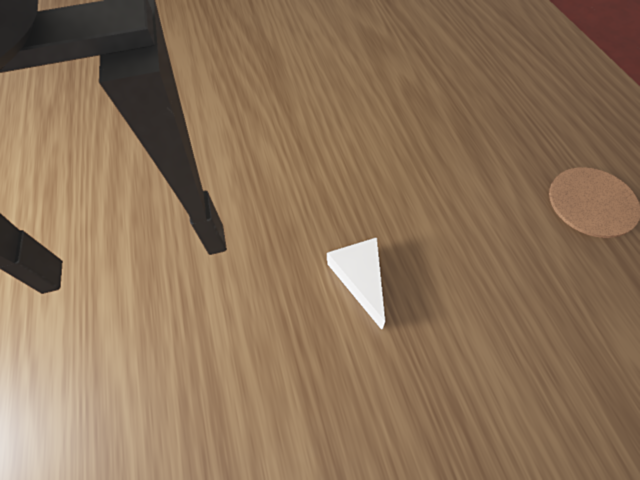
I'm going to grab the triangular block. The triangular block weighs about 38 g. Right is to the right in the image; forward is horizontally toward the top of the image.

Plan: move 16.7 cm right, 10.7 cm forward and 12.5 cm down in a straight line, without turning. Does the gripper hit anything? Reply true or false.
false
